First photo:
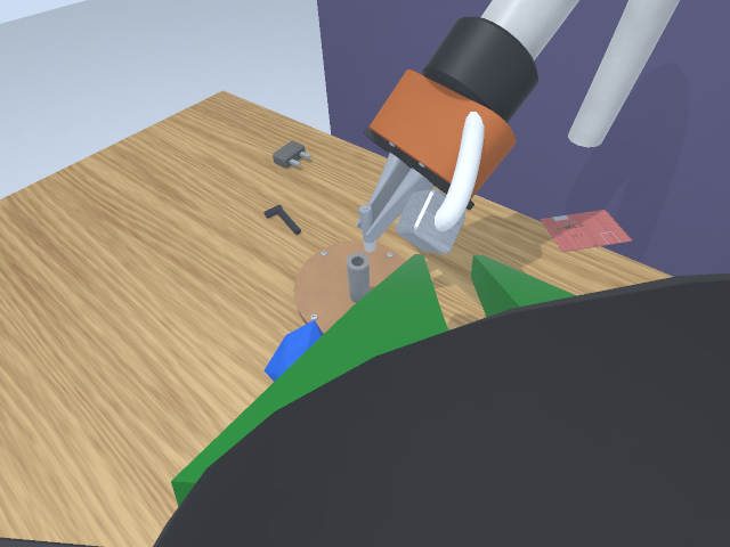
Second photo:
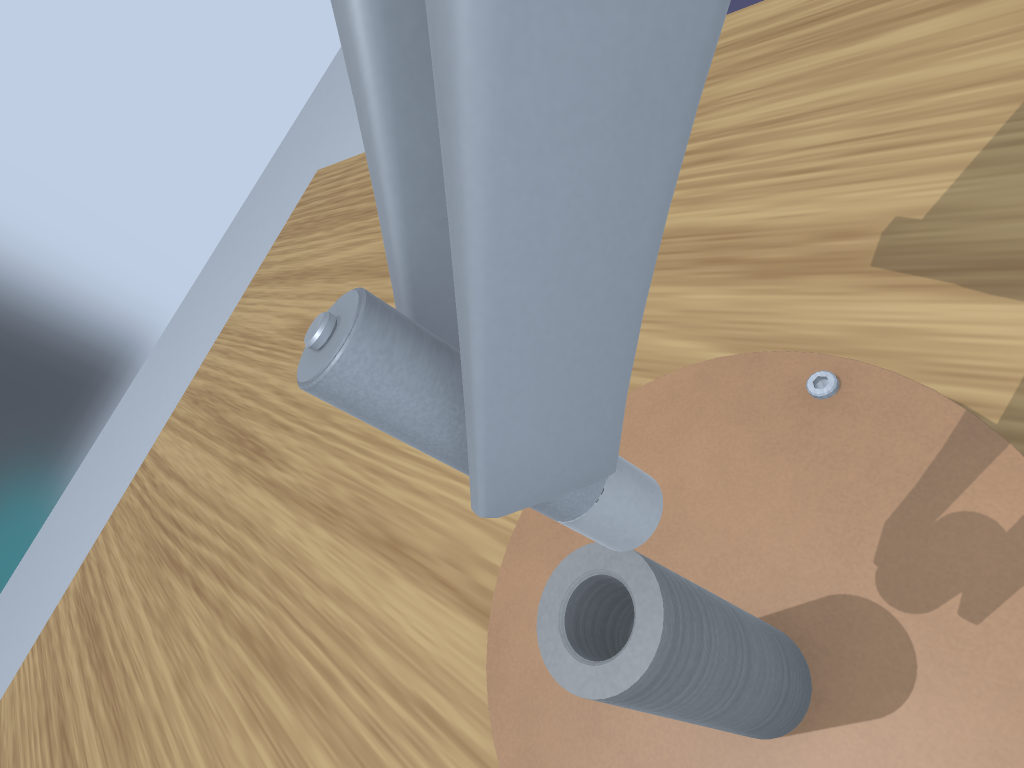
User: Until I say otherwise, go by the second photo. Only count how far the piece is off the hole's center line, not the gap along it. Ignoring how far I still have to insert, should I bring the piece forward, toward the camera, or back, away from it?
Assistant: I should bring it back.
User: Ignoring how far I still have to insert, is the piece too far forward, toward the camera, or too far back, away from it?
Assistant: It's too far forward.
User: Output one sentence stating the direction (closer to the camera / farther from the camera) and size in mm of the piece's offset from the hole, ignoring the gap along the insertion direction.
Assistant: The piece is 3.5 mm closer to the camera.
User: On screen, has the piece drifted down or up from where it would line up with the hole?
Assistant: Up
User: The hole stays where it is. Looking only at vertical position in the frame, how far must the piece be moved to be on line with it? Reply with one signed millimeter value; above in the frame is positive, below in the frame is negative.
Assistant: -13.8 mm
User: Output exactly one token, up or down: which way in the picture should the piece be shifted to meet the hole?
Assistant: down
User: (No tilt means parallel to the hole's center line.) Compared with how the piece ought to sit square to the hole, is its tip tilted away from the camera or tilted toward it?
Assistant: Toward it
